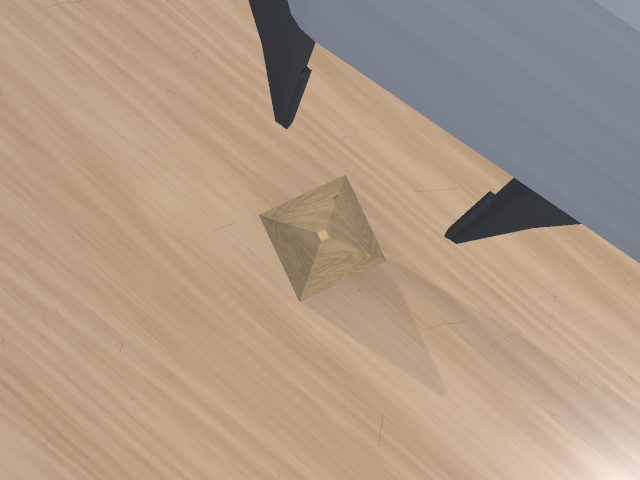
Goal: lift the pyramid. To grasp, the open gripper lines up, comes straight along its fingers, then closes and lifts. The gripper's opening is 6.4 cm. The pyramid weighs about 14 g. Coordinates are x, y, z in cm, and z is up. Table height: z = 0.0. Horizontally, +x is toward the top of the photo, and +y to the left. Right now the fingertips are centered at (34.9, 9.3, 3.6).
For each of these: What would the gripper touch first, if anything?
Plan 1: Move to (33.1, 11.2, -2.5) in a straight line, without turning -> The table
